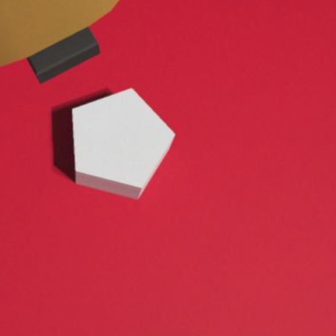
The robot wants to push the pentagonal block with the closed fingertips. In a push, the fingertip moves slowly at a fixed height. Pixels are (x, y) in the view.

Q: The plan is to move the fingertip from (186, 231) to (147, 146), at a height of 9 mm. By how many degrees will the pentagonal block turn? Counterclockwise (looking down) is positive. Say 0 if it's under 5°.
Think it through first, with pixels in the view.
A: In the view, it goes mostly up.
The center of mass is at (117, 144).
The push's line passes right of the center of mass.
Pushing up, right of the center of mass, turns it counterclockwise.
Answer: 19
